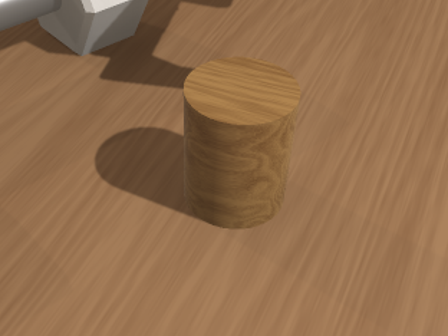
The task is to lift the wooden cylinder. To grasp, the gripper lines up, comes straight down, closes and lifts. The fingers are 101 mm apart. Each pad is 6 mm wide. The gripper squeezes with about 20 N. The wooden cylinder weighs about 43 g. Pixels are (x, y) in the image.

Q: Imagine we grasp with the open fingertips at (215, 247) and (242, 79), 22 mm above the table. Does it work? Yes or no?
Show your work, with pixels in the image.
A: Way in: clear.
The fingers overlap it by 29 mm from their tips.
Width at the pads: 41 mm
Once gripped, the pads press on it head-on.
Weight: about 43 g
Center of mass: (237, 144), 3 mm horizontally from the middle of where it's gripped
The pads can hold that.
Answer: Yes
